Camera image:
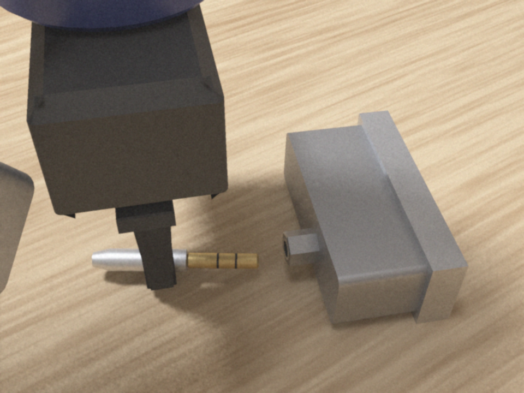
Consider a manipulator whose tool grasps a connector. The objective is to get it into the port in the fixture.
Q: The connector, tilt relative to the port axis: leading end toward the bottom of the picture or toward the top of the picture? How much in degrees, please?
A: 8 deg down
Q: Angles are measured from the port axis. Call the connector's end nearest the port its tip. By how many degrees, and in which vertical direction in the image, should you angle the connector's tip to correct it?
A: 8° up
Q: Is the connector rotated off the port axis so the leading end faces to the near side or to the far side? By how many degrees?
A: 7 deg to the near side
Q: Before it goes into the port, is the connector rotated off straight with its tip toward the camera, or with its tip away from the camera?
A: It's rotated with its tip toward the camera.
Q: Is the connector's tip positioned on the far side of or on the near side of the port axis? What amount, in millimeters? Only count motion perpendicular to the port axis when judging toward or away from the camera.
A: Hard to tell from this view: probably between 4.0 mm to the near side and 6.0 mm to the far side. I'd look again from closer, or from another side.
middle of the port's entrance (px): [285, 248]
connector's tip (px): [259, 261]
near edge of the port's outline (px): [287, 248]
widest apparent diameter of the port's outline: 17 px
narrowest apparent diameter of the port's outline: 3 px
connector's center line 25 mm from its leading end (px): [198, 260]
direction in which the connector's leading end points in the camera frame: [1.00, 0.01, 0.02]
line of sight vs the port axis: 80 deg
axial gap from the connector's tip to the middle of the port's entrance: 11.1 mm
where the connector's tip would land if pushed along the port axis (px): [285, 257]
